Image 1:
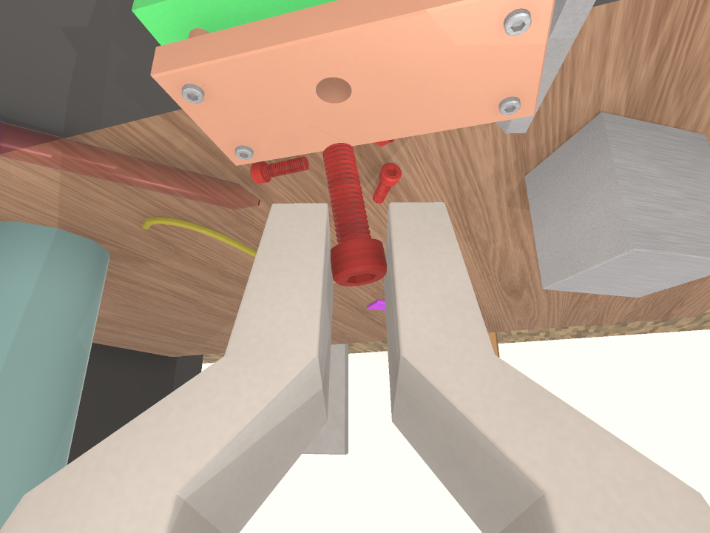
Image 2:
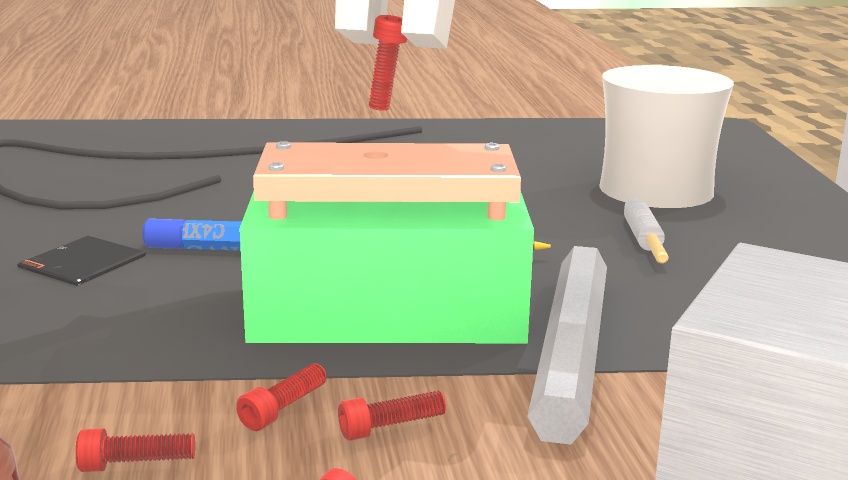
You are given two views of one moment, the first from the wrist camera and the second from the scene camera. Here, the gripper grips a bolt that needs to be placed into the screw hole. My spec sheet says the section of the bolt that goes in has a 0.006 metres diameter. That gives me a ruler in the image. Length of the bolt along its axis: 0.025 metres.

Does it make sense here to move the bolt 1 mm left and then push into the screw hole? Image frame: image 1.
Not yet. Swing the bolt's rear end 10° left, pivoting on its tip. Then make that move, and push it straight in.
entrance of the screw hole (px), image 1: (333, 90)
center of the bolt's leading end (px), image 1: (338, 151)
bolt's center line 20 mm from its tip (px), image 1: (356, 252)
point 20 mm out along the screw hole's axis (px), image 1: (332, 180)
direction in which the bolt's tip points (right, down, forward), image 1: [-0.17, -0.93, 0.32]
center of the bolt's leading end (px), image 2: (378, 107)
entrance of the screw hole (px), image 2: (375, 155)
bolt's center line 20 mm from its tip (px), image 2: (390, 36)
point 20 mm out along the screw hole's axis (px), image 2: (375, 84)
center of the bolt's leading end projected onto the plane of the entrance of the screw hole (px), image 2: (378, 155)
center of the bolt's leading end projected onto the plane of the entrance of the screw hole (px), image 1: (338, 91)
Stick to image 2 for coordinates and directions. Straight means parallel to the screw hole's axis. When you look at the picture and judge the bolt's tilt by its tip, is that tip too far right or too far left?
The tip is too far left.
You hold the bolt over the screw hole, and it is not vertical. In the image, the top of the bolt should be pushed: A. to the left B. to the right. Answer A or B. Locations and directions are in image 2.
A
